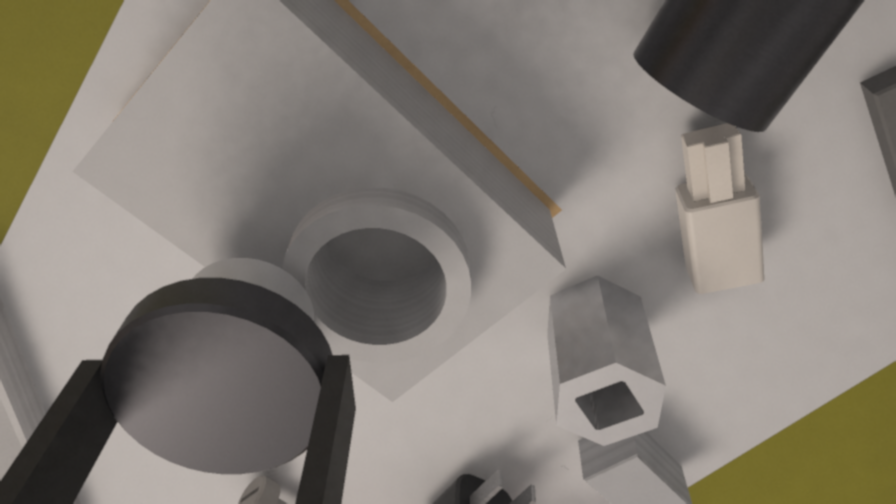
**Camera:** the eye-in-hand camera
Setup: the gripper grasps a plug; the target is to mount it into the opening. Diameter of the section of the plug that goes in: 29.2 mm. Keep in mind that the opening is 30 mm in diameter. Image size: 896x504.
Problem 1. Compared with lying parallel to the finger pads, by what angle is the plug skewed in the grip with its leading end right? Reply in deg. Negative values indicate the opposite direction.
-1
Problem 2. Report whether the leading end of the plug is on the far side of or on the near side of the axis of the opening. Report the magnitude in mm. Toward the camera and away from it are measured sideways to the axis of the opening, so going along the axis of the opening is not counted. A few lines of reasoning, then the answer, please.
Leading end at x=249, y=312, opening at x=376, y=289
Gap along the axis ≈ 2.1 mm
Pushed straight in, it lands at x=251, y=306
Its miss has a component of 47.5 px to the far side
Scale that way ≈ 3.79 px/mm
Offset = 47.5 / 3.79 = 12.5 mm
So: far side, 12.5 mm
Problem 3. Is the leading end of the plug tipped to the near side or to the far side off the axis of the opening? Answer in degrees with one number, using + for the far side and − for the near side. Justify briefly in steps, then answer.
Leading end at x=249, y=312
20 mm back along its center line: x=225, y=374
If it were straight, that would be at x=224, y=375
The difference has a component of 0.7 px to the near side
At about 3.95 px/mm, that's 0.7 / 3.95 = 0.2 mm
Its back end leans asin(0.2 / 20) = 1° that way, so its leading end points to the far side
So: 1
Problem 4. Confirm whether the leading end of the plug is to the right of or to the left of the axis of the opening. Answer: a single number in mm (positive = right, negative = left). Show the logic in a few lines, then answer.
Leading end at x=249, y=312, opening at x=376, y=289
Gap along the axis ≈ 2.1 mm
Pushed straight in, it lands at x=251, y=306
Its miss has a component of 115.4 px left
Scale that way ≈ 4.74 px/mm
Offset = 115.4 / 4.74 = 24.3 mm
So: -24.3
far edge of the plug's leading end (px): x=238, y=360
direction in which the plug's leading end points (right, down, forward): [-0.01, -0.51, 0.86]
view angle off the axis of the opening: 35°
